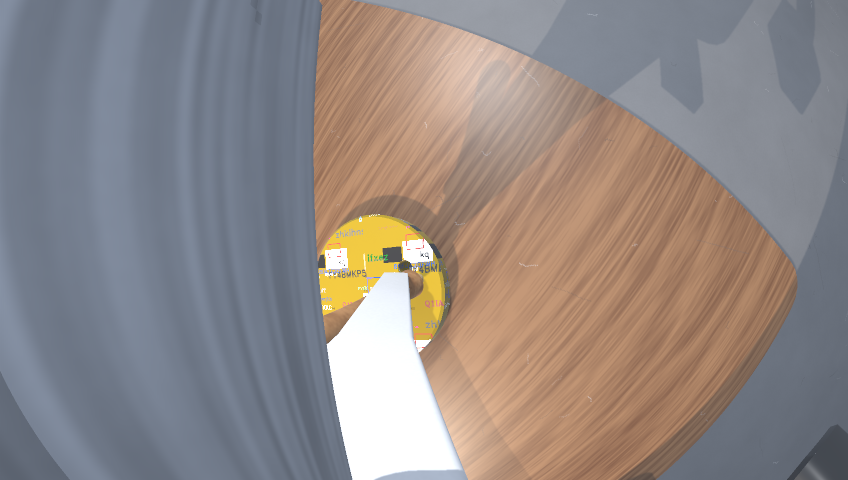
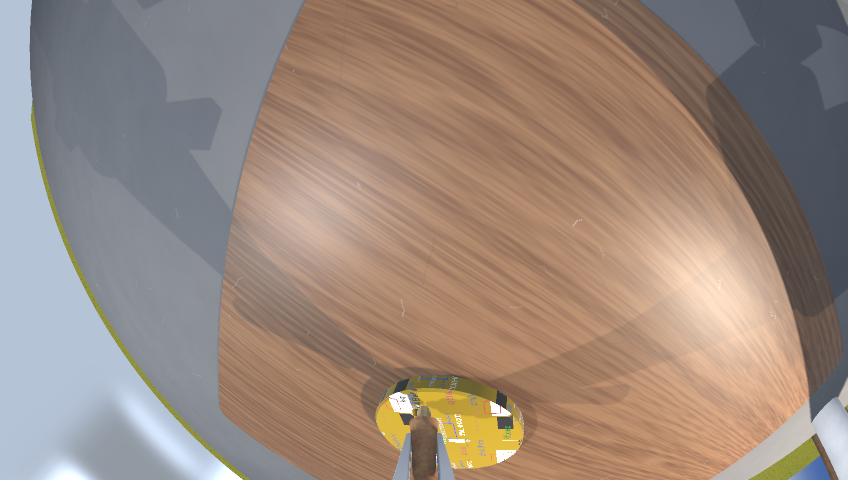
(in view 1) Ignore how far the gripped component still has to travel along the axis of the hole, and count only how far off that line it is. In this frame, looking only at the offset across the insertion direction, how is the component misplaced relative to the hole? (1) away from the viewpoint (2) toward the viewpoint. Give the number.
2

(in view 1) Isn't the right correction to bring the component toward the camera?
No

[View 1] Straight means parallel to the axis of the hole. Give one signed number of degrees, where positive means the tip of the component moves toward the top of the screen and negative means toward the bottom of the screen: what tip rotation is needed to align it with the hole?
-11

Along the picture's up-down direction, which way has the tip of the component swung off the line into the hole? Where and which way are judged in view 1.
Upward

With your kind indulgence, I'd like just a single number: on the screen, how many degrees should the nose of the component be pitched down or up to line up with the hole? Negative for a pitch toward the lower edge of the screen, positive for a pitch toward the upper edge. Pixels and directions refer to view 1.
-11°

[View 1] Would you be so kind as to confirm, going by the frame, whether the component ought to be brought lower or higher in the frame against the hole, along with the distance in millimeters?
Higher, 6 mm

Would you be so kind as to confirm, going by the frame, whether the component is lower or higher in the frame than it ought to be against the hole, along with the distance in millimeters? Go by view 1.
Lower, 6 mm

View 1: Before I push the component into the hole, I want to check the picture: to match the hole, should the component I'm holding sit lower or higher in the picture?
higher

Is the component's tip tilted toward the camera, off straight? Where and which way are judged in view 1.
Yes.

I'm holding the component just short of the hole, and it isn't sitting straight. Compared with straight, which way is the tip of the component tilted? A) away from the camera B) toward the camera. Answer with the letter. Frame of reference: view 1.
B
